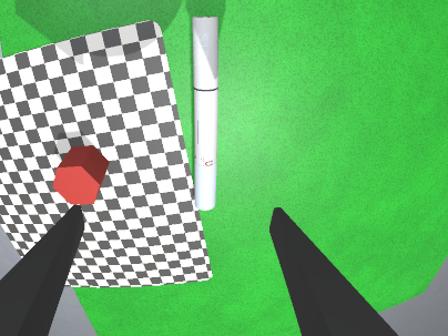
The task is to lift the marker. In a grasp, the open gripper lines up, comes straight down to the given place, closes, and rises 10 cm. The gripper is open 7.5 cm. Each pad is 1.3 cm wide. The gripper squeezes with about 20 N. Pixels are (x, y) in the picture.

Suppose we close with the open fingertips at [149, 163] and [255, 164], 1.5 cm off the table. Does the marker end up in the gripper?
No
